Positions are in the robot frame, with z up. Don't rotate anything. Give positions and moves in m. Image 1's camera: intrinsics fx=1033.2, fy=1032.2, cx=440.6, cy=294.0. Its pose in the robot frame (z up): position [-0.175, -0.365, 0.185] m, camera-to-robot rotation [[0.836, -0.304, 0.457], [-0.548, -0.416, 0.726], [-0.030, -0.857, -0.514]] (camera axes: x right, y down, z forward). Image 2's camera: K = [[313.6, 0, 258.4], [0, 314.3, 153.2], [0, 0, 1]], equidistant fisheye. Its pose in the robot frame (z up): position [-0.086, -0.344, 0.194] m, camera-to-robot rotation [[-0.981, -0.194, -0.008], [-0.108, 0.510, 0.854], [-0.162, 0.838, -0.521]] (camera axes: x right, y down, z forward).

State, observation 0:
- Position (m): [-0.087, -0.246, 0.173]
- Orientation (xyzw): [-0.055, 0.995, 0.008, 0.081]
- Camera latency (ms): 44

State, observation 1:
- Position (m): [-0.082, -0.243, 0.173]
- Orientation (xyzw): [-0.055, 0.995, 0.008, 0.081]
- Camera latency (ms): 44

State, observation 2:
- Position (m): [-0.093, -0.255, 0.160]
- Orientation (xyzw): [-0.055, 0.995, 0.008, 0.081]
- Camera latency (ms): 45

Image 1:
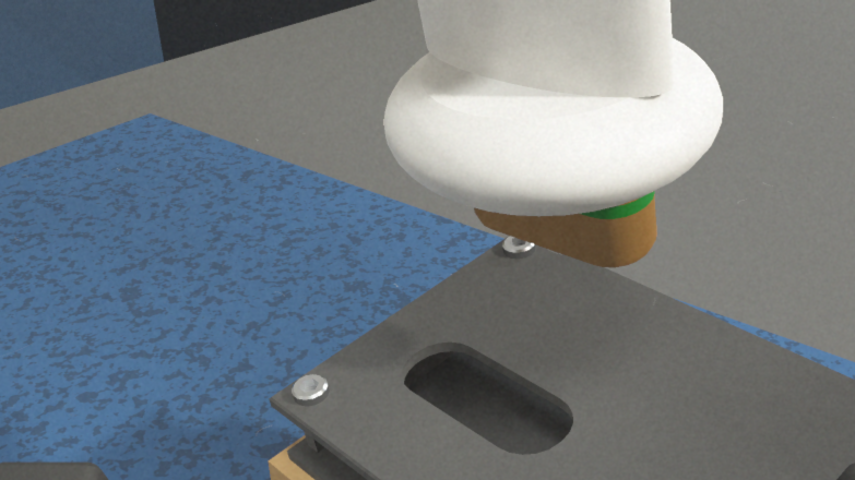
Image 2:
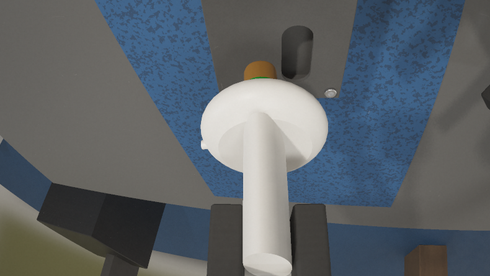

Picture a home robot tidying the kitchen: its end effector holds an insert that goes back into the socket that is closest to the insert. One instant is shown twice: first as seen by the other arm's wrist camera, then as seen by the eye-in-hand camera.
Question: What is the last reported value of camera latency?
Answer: 45 ms
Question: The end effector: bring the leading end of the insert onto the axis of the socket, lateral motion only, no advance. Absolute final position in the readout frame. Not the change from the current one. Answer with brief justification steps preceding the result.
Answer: Now at [-0.093, -0.255, 0.160]
Move by [-0.016, 0.004, -0.003]
x: -0.093 - 0.016 = -0.109
y: -0.255 + 0.004 = -0.251
z: 0.160 - 0.003 = 0.157
=> [-0.109, -0.251, 0.157]
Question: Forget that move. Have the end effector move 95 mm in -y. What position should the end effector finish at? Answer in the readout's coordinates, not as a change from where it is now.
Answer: [-0.093, -0.350, 0.160]
